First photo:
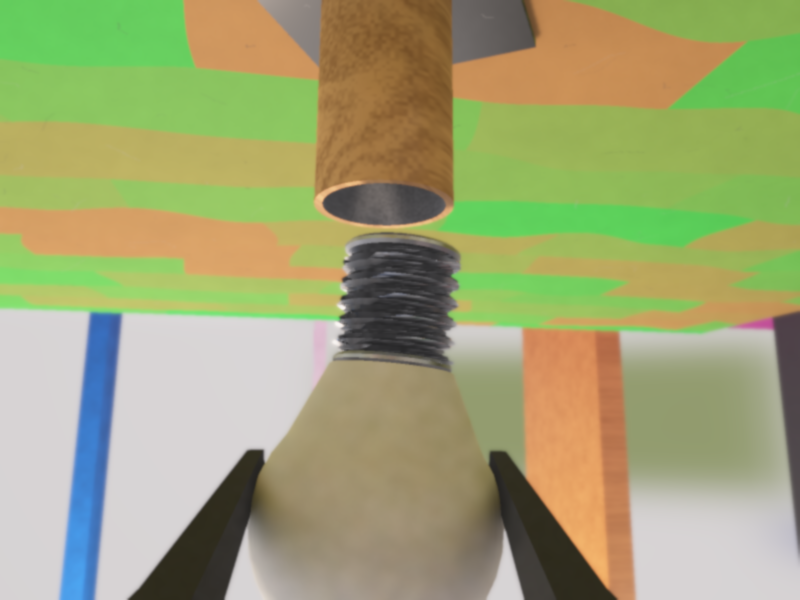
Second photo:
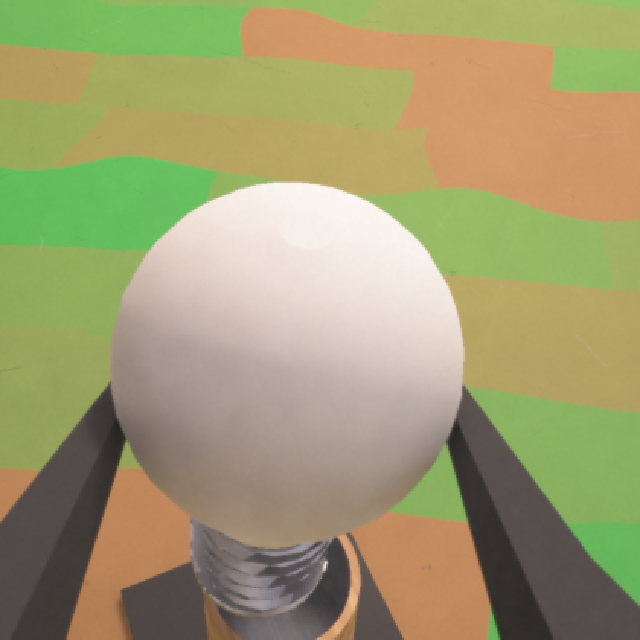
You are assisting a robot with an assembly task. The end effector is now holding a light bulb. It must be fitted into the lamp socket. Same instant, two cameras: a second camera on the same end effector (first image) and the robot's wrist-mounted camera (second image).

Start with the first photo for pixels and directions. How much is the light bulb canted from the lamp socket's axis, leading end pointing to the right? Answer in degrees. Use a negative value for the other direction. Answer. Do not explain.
5.1
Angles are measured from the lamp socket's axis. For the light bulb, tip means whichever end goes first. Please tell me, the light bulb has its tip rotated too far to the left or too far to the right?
Too far to the right.
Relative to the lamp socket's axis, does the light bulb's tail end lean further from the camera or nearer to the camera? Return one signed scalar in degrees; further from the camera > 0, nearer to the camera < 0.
0.1
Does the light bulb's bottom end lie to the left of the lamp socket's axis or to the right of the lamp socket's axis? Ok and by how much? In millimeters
right, 4.3 mm
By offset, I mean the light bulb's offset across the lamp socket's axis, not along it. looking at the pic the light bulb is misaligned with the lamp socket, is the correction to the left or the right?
to the left
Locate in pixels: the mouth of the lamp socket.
[384, 206]
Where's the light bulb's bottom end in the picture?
[403, 249]
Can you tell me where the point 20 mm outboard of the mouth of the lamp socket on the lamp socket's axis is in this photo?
[383, 295]
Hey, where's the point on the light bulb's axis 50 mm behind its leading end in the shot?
[379, 488]
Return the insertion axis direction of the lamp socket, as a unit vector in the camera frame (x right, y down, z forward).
[0.01, -0.98, 0.20]
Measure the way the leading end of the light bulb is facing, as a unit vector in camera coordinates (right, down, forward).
[0.10, -0.98, 0.20]
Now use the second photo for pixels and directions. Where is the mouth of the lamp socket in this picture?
[281, 575]
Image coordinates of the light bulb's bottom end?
[258, 550]
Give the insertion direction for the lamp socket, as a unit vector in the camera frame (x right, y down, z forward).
[-0.03, 0.77, 0.63]
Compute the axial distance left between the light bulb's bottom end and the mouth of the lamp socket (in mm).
9.7 mm
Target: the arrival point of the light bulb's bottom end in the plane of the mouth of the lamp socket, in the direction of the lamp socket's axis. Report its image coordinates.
[259, 575]
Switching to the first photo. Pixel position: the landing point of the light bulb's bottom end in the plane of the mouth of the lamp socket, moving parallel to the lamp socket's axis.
[403, 206]
